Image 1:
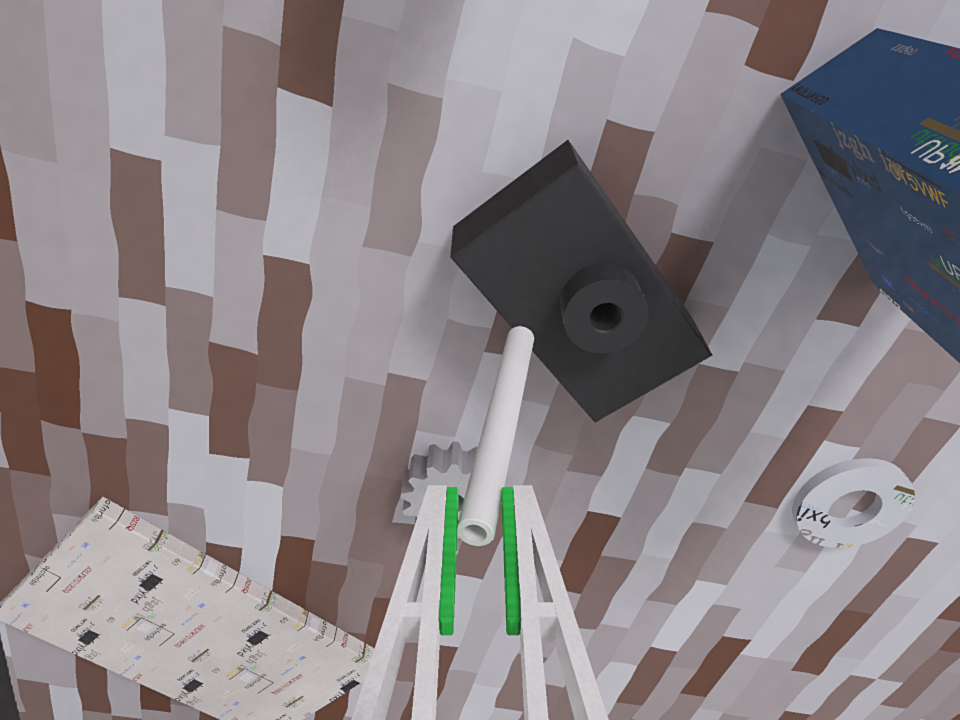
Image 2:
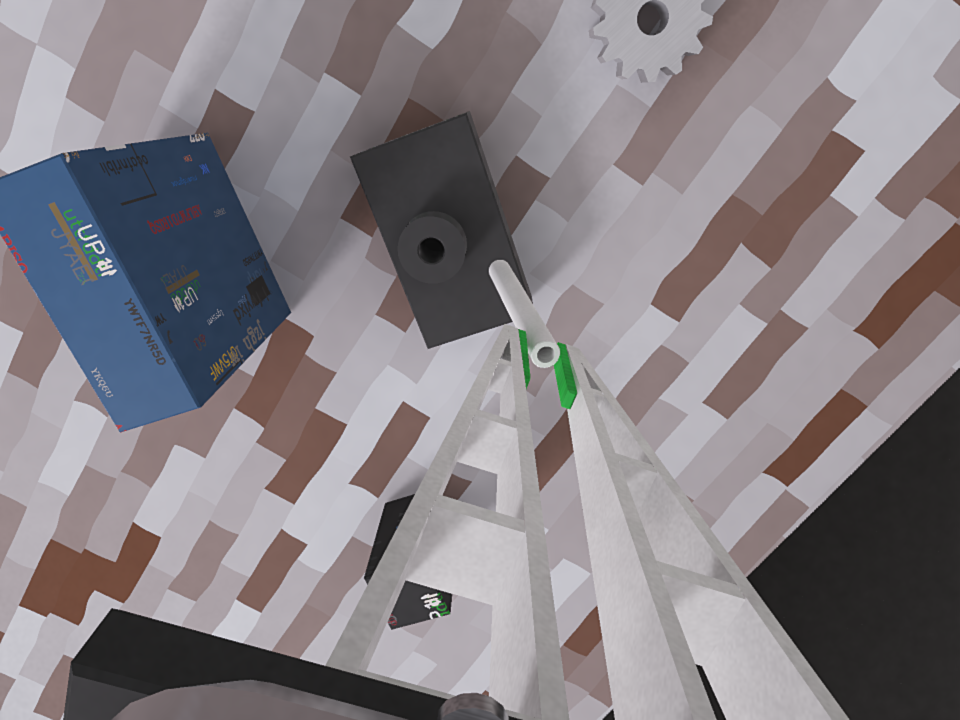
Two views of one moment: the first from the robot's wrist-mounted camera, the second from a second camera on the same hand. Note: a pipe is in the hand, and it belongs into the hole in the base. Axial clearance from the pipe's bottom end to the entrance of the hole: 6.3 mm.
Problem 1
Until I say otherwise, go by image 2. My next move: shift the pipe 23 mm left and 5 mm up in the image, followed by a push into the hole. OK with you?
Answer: Not yet. Tilt the pipe's rear end 9.5 degrees left and 2.7 degrees up in the image, pivoting on its tip. Then make that move, and guide it straight in.
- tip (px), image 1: x=520, y=338
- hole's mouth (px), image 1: x=606, y=317
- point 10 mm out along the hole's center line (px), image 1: x=612, y=336
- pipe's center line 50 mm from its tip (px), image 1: x=491, y=462
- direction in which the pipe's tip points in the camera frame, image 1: [0.17, -0.54, 0.82]
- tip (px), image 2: x=499, y=270
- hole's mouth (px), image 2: x=431, y=250
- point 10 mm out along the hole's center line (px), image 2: x=428, y=257
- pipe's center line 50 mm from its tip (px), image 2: x=529, y=325
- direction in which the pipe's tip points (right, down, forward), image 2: [-0.13, -0.42, 0.90]
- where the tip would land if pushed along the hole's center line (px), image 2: x=499, y=265
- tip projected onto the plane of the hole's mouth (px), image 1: x=519, y=326
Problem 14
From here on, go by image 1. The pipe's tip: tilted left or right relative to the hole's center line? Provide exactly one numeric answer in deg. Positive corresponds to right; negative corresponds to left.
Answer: 9.7
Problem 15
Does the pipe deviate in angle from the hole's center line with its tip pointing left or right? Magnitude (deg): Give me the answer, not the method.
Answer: right, 9.7 degrees
